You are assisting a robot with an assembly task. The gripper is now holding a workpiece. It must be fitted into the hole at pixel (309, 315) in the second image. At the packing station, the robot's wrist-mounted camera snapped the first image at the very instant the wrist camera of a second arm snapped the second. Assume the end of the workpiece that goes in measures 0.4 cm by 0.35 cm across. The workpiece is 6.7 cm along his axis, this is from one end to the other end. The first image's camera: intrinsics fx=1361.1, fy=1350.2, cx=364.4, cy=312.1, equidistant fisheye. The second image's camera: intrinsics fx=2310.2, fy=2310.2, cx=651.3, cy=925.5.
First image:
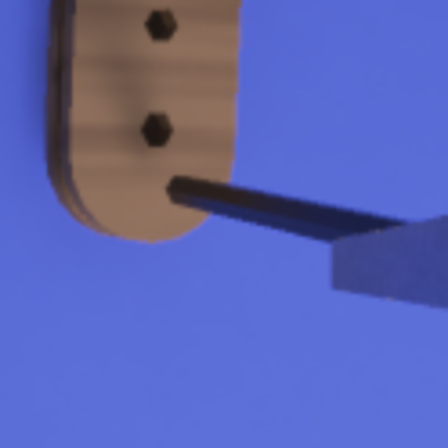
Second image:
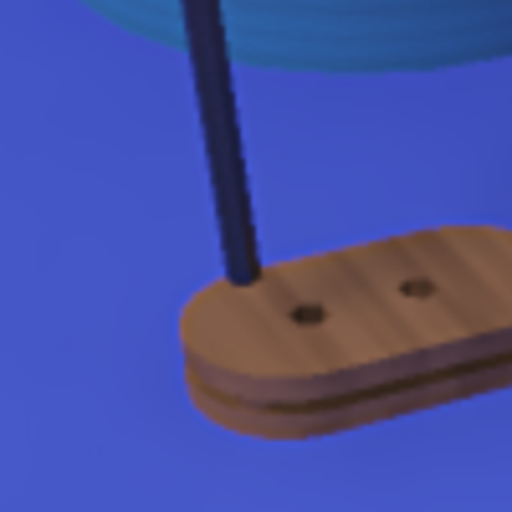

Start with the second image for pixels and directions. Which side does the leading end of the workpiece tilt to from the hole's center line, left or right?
Right

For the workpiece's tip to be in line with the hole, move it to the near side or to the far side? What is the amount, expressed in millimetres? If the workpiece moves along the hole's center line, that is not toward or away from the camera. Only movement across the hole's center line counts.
3 mm to the far side

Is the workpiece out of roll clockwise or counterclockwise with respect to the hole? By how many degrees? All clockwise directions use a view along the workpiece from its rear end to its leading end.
Can't tell exactly from this view: somewhere between 17° clockwise and 14° counterclockwise. A closer look or another angle would help.

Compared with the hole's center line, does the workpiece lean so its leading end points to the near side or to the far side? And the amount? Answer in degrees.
6° to the near side

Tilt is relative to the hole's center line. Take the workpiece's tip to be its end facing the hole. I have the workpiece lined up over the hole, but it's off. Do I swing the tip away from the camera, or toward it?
Away from the camera.
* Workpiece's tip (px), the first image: x=179, y=189
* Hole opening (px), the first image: x=157, y=129
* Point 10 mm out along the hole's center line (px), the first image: x=196, y=131
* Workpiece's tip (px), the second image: x=244, y=280
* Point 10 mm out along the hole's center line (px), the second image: x=304, y=232
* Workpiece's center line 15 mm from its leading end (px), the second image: x=223, y=144
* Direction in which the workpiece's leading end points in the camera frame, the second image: [0.04, 0.76, 0.65]
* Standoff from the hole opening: 6 mm
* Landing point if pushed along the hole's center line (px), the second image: x=249, y=330
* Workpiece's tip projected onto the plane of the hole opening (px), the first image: x=155, y=186
